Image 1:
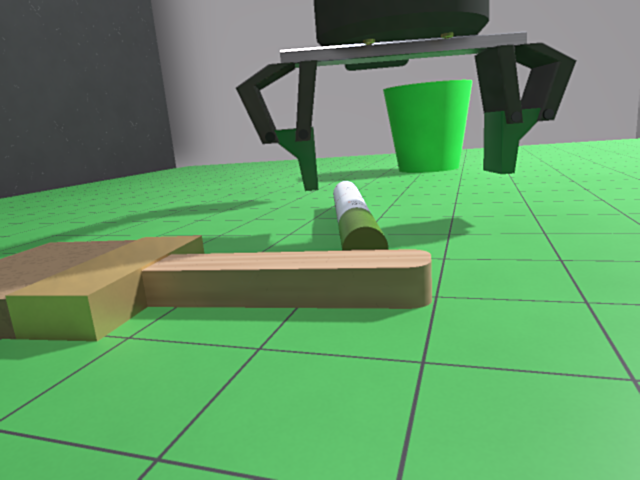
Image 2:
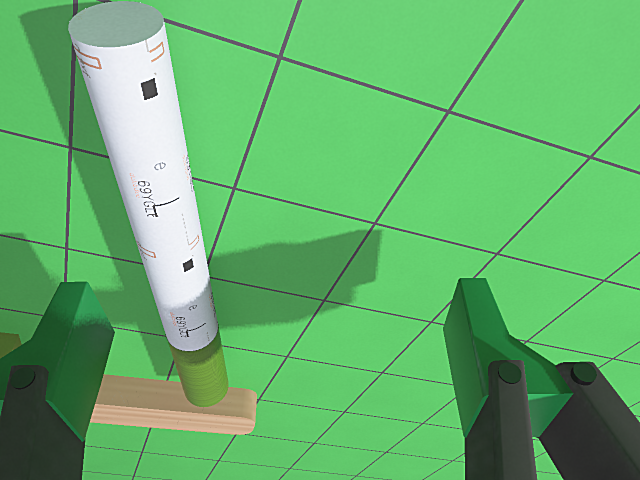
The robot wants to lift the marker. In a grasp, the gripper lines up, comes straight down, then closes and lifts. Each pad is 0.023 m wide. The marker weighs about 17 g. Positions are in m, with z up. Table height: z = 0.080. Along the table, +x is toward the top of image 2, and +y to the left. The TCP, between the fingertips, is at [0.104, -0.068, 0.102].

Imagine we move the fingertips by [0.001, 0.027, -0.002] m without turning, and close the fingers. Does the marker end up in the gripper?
No.

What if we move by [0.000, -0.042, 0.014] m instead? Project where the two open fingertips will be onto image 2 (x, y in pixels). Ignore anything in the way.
[268, 356] and [638, 352]
